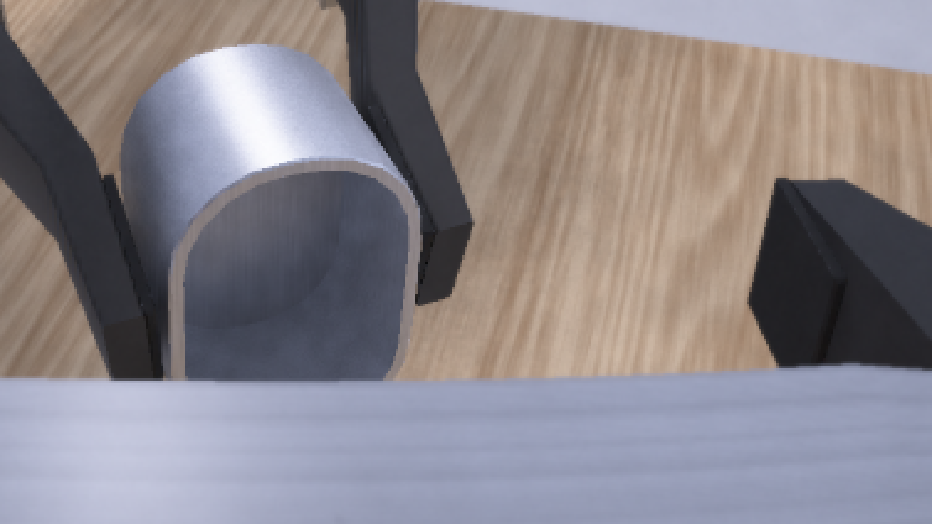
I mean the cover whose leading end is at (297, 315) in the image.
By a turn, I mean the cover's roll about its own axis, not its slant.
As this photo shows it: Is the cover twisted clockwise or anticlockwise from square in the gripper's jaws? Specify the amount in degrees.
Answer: clockwise, 7°

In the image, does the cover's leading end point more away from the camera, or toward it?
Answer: toward
